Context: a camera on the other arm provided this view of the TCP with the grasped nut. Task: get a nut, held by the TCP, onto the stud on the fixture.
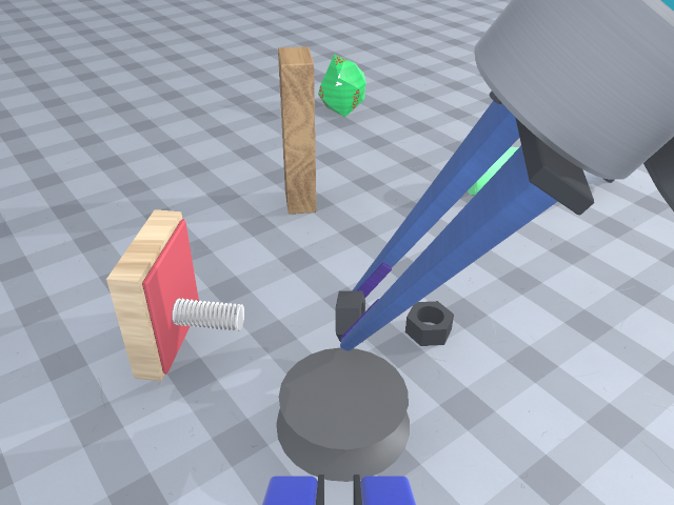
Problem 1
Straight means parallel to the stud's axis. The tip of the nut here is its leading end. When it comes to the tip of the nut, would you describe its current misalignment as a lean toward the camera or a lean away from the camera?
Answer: Away

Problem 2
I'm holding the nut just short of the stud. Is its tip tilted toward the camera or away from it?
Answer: Away from the camera.

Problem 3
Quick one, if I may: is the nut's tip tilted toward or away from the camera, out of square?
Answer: Away

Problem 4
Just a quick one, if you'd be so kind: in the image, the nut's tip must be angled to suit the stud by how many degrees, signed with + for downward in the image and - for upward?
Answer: -4°

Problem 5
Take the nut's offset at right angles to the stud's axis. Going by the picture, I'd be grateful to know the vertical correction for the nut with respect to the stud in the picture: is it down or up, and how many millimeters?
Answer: Down, 4.8 mm

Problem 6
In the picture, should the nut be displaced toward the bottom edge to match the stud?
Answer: Yes

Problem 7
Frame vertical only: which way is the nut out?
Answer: Toward the top
